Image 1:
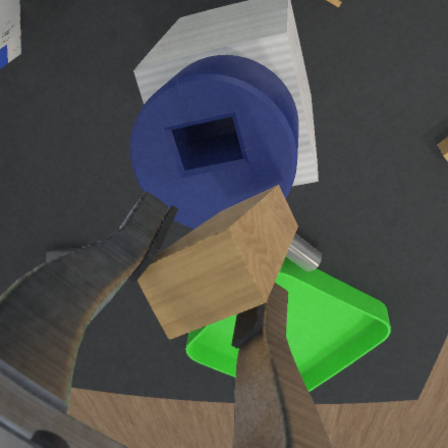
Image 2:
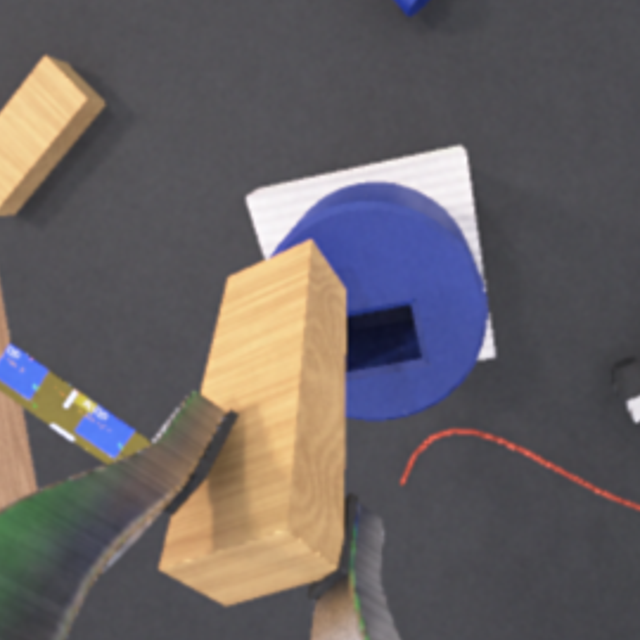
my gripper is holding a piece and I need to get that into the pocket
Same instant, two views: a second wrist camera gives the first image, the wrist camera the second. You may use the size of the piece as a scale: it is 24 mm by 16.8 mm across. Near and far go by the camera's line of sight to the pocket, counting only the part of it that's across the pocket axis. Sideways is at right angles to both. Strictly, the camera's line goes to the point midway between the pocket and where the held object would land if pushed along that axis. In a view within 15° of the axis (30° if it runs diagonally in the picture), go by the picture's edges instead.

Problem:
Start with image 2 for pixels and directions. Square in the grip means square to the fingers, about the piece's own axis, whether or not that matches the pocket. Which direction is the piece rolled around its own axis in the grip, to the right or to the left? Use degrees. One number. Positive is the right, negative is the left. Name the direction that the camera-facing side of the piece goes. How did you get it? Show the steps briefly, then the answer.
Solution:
Across its tip, its midline runs from (249, 300) to (329, 265)
Square in the fingers, that would run from (263, 312) to (315, 251)
So it's rolled about 25° to the right
=> 25

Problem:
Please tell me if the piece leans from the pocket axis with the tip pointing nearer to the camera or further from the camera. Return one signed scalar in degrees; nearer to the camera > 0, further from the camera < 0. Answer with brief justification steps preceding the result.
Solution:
If it were straight, the piece would be seen about 20° from end-on
It's seen about 37° from end-on
Its tail end leans 37 - 20 = 17° further from the camera, so its tip points nearer to the camera
=> 17

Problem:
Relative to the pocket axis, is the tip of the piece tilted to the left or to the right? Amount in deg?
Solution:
10° left

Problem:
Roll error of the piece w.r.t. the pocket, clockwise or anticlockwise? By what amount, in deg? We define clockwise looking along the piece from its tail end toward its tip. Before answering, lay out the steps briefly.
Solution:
Across its tip, its midline runs from (249, 300) to (329, 265)
Matched to the pocket, that would run from (243, 292) to (334, 274)
So it's rolled about 14° anticlockwise
=> 14° anticlockwise

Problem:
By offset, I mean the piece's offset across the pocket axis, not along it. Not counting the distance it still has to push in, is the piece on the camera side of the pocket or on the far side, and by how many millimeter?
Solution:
On the camera side, 14.0 mm.

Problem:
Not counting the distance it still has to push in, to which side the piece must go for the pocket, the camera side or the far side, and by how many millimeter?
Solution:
To the far side, 14.0 mm.
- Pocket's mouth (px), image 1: (206, 146)
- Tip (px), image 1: (259, 218)
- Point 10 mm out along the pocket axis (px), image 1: (200, 156)
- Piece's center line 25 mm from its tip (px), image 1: (246, 233)
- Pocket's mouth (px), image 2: (375, 342)
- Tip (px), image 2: (288, 283)
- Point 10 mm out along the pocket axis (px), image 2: (374, 355)
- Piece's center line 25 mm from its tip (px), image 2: (280, 350)
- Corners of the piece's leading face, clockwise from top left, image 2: (228, 277), (311, 238), (346, 289), (267, 322)
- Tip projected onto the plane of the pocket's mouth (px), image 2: (298, 266)
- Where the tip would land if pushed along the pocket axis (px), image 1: (262, 198)

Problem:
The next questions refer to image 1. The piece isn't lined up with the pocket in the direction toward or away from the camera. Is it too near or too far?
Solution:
Too far

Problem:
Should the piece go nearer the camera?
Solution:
Yes

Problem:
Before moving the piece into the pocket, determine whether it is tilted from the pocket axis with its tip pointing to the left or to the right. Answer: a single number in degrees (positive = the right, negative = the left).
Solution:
10
